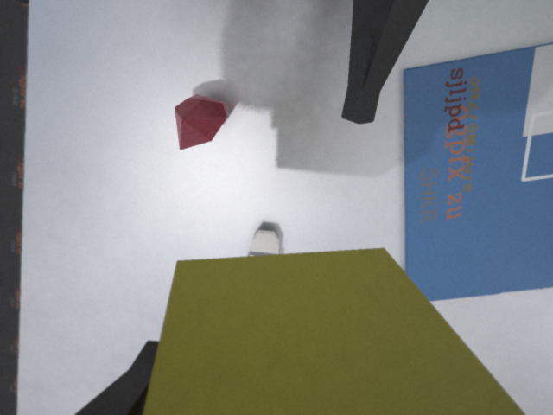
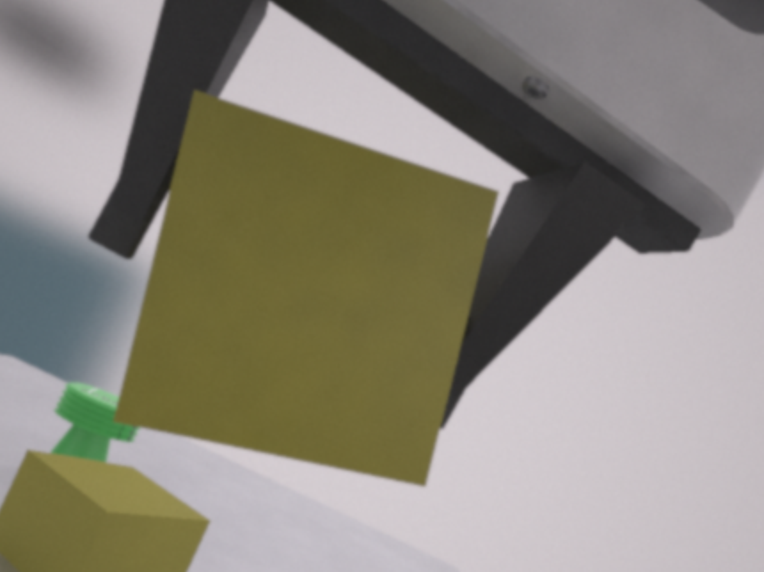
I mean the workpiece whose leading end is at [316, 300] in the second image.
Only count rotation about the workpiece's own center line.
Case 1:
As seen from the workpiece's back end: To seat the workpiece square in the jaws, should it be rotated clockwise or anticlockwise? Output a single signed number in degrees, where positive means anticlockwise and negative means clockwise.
14
